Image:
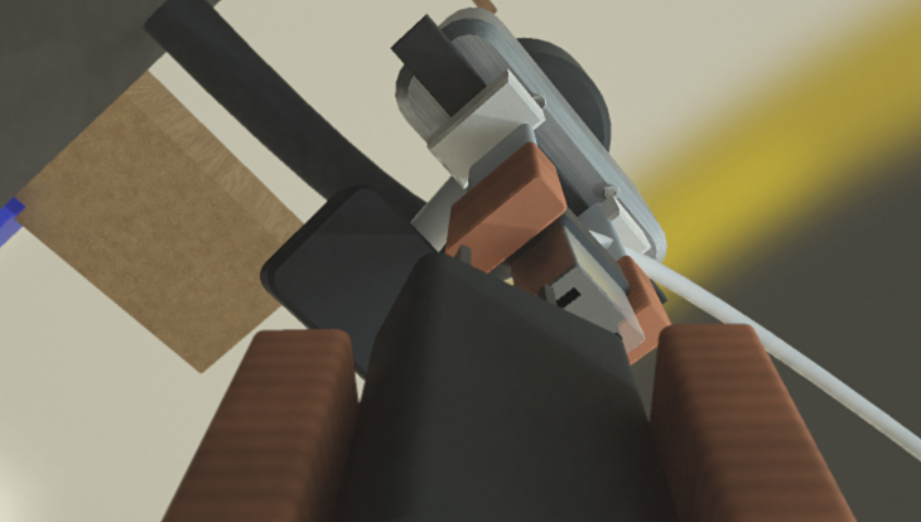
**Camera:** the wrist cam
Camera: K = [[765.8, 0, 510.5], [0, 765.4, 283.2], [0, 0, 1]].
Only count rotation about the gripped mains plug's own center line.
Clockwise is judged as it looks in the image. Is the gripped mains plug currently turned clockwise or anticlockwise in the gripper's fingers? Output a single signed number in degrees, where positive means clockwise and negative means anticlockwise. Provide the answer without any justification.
29

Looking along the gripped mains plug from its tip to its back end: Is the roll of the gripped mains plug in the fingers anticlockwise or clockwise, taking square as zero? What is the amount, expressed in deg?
29° anticlockwise

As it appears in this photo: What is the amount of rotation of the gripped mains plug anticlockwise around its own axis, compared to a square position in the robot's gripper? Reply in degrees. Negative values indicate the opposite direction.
-29
